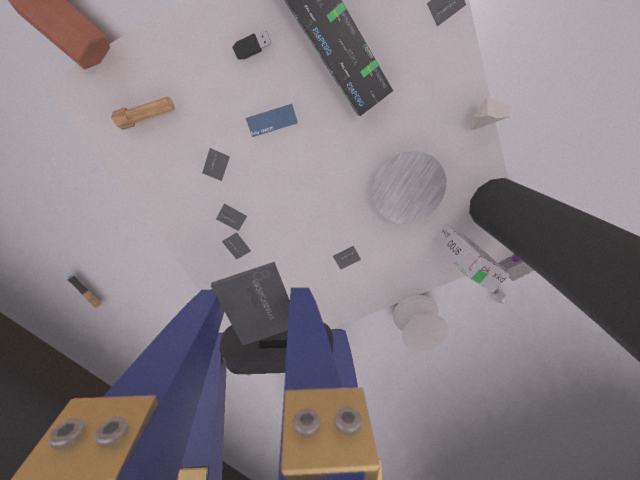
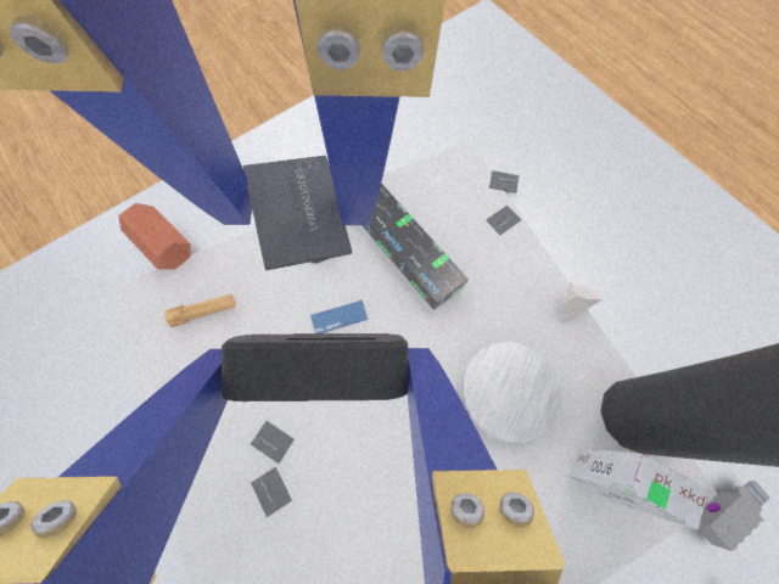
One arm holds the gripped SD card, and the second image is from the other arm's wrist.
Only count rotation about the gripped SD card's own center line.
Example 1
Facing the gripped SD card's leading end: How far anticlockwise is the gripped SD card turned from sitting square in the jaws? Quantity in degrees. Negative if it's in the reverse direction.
-9

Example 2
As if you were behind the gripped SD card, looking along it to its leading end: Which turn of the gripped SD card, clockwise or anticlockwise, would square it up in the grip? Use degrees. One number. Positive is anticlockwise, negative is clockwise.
-9

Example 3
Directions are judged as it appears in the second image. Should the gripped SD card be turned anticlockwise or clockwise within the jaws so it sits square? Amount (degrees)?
9° anticlockwise

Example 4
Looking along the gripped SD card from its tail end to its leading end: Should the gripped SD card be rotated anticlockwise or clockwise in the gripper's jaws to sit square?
Clockwise
